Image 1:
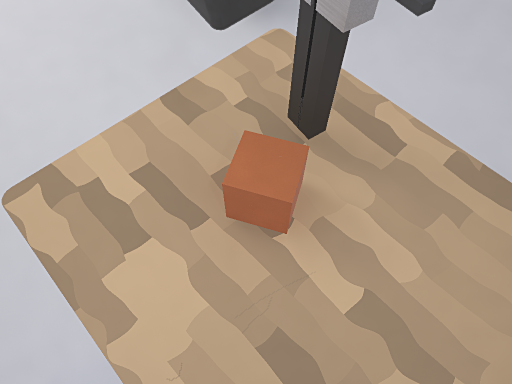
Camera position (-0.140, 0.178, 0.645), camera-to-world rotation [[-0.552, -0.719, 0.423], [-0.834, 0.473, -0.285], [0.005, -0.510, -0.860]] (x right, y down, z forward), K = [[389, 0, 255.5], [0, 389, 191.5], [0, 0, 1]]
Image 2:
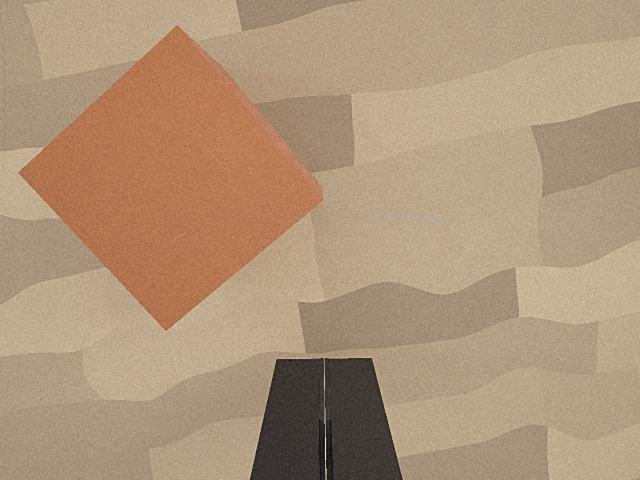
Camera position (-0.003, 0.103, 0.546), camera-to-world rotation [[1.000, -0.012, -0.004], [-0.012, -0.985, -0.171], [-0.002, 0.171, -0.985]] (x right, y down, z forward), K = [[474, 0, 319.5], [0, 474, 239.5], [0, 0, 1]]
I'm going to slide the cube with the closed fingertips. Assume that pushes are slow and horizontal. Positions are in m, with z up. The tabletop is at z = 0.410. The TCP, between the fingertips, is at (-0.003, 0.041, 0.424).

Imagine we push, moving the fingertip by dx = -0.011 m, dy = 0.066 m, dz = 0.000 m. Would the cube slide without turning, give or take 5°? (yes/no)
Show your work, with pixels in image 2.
The push goes from (324, 384) to (276, 139).
In image 2, it goes mostly up.
The center of mass is at (198, 181). Projected to the push's height, it's at (205, 179).
The push's line passes right of the center of mass.
Pushing up, right of the center of mass, turns it counterclockwise.
Answer: no

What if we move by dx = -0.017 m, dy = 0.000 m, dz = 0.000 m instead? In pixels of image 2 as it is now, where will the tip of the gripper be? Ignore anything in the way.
(261, 385)

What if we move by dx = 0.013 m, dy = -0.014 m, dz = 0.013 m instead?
(377, 461)
